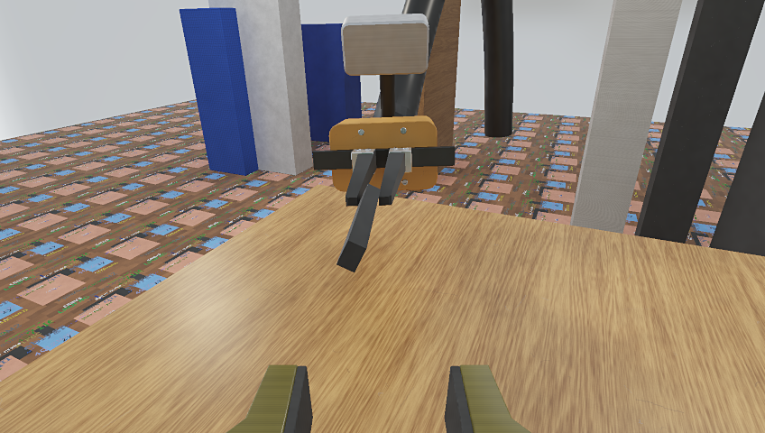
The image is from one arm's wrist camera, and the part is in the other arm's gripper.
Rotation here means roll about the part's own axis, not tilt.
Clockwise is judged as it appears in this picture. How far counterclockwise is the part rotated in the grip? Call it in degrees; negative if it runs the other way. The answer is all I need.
-28
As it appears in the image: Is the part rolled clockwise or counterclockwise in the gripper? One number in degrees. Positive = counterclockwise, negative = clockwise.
-28
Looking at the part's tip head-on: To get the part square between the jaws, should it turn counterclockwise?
Yes
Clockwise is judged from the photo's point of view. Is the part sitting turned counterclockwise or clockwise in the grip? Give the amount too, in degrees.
Clockwise, 28 deg
